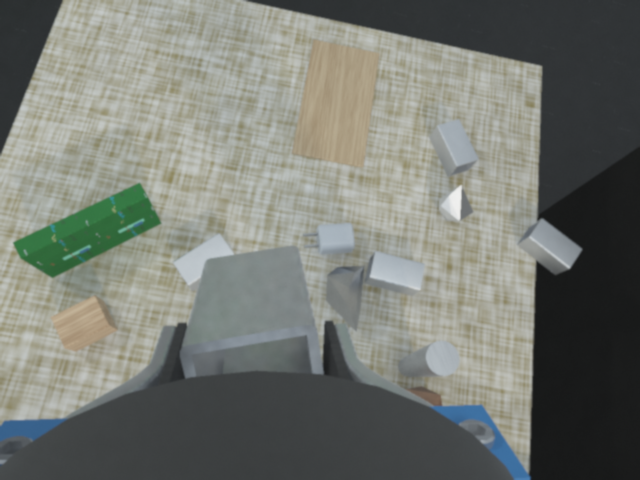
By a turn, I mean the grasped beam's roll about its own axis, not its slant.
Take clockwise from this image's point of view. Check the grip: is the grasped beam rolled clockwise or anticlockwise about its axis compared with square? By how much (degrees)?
9.8° anticlockwise
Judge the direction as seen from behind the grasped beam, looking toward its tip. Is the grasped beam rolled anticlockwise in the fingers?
Yes
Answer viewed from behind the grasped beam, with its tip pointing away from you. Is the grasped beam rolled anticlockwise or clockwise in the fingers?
Anticlockwise
